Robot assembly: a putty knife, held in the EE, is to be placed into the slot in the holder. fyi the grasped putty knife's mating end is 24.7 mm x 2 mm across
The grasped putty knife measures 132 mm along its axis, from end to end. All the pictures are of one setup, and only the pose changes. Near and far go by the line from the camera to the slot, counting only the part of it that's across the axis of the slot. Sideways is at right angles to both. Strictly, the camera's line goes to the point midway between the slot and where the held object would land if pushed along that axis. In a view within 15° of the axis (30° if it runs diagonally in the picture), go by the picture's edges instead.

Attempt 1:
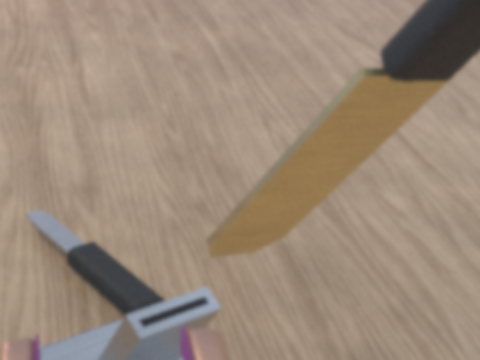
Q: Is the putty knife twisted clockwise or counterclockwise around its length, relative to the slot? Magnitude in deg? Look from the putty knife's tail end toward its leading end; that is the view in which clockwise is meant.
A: clockwise, 10°
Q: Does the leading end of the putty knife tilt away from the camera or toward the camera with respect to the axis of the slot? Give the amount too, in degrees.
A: away, 3°
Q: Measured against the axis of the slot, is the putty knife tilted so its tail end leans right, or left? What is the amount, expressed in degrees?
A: right, 5°
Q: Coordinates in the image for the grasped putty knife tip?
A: (231, 253)
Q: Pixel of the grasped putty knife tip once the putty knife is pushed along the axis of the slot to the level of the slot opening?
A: (191, 306)

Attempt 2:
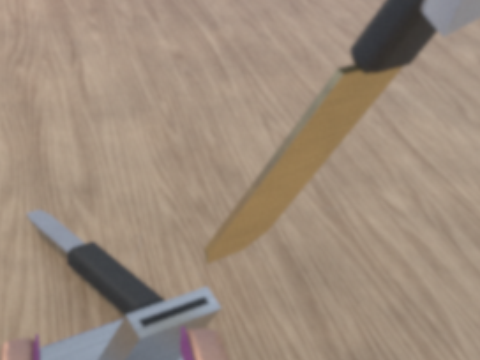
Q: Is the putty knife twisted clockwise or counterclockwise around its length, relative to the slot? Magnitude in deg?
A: counterclockwise, 3°
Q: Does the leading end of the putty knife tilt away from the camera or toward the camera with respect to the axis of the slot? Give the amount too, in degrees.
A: toward, 2°
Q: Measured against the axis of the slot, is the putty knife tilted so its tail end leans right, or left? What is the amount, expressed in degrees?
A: right, 1°
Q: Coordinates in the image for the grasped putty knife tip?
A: (224, 255)
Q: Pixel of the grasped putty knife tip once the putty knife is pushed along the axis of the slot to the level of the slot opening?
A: (201, 286)

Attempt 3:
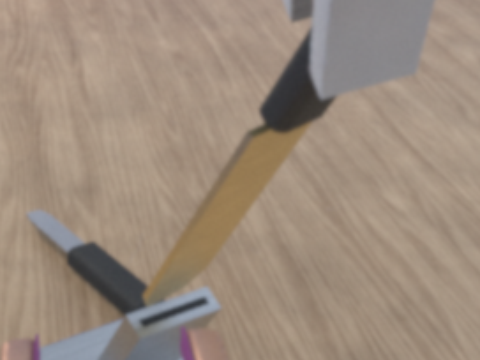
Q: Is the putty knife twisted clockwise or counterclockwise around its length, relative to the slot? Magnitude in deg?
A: counterclockwise, 9°
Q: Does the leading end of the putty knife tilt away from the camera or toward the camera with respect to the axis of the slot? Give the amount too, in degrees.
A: 0°
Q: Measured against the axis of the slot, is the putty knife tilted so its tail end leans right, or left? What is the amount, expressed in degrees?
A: 0°
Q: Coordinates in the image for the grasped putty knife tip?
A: (165, 296)
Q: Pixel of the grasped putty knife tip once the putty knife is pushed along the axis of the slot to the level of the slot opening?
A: (157, 307)

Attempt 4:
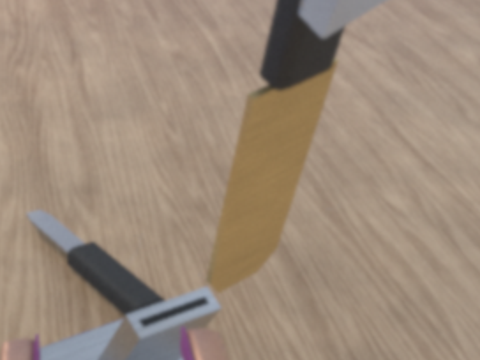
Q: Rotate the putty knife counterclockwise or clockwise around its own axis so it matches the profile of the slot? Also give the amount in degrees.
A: clockwise, 3°
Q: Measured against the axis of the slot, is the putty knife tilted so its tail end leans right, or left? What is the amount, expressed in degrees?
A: left, 15°
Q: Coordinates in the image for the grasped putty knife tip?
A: (237, 281)
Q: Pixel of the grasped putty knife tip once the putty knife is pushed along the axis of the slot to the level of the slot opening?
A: (219, 304)

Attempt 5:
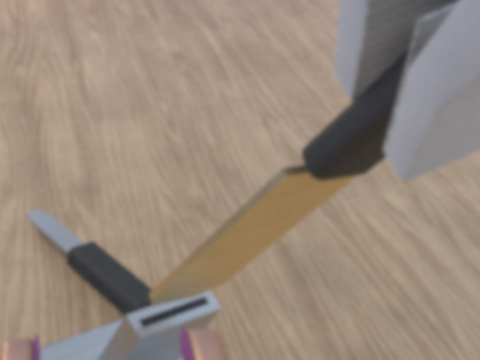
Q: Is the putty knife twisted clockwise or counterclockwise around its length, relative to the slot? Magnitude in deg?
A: clockwise, 6°
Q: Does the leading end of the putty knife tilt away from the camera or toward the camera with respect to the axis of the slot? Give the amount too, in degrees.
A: away, 4°
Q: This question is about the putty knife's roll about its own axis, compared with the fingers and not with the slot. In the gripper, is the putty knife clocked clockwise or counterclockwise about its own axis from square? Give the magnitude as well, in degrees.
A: counterclockwise, 3°
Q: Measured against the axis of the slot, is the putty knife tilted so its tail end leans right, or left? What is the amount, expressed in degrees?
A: right, 8°
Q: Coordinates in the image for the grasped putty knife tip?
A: (173, 299)
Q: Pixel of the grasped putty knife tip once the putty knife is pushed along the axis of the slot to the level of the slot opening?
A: (163, 314)

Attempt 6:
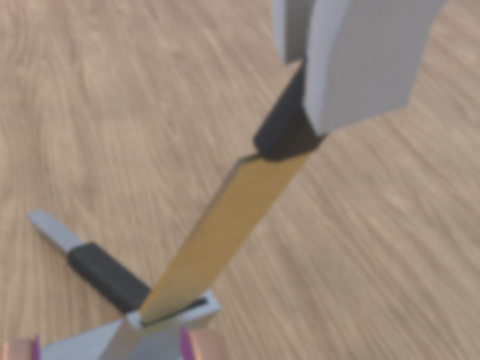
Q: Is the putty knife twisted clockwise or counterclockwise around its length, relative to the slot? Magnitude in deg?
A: counterclockwise, 2°
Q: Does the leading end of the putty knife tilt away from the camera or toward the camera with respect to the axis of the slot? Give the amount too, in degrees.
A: 0°
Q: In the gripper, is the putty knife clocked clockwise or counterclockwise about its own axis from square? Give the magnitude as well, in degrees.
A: counterclockwise, 17°
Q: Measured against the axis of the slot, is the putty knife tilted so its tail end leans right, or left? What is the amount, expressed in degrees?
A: 0°
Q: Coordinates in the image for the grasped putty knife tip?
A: (163, 315)
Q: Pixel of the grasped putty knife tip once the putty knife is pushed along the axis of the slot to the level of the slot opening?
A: (162, 315)

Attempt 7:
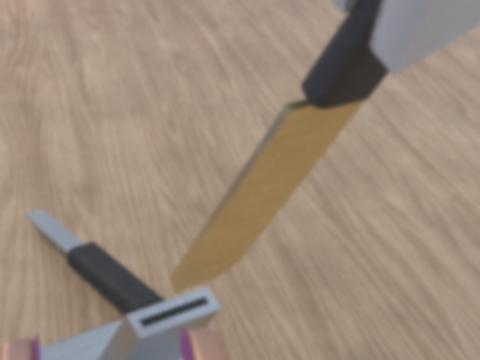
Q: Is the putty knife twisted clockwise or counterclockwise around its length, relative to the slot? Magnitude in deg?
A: 0°
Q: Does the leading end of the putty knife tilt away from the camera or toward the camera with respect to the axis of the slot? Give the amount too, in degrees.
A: 0°
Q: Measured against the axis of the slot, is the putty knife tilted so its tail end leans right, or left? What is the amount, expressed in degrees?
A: 0°
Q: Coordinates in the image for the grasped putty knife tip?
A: (194, 284)
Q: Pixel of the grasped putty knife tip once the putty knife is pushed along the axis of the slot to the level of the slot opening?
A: (174, 311)

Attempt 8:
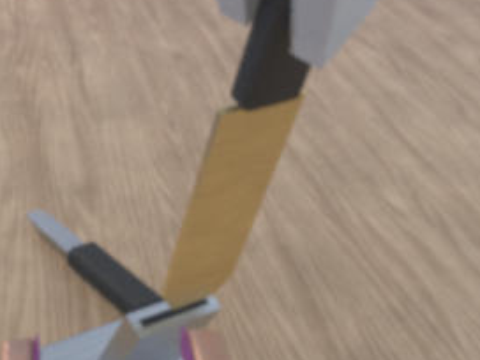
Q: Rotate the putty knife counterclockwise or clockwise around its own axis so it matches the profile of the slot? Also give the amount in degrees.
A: counterclockwise, 2°
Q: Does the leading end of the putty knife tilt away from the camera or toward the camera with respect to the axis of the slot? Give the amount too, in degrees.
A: toward, 1°
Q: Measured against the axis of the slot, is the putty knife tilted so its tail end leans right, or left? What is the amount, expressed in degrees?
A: left, 12°
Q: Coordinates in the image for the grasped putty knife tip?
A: (191, 301)
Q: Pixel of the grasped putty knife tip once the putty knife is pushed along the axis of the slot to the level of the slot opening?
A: (188, 304)
